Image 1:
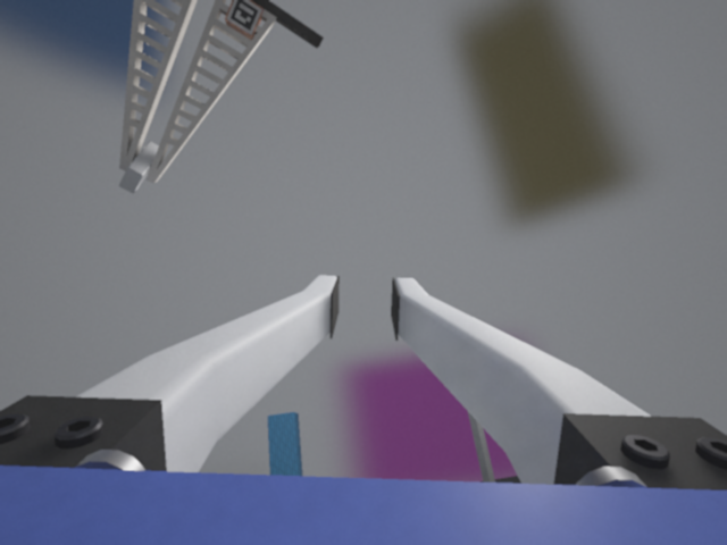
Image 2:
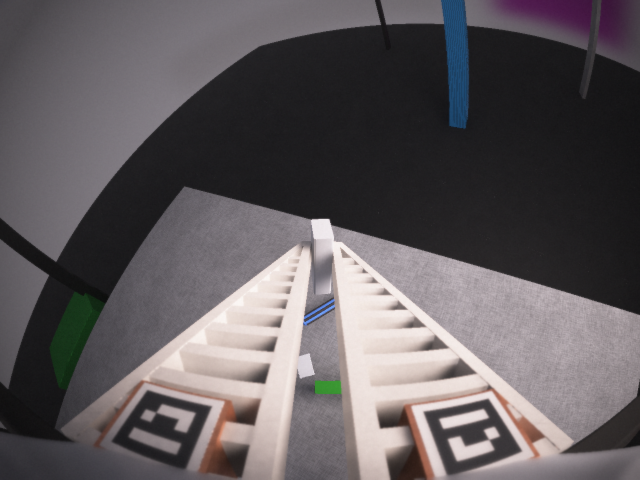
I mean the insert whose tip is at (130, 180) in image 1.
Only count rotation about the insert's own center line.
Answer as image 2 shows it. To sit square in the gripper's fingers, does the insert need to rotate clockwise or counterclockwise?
Clockwise
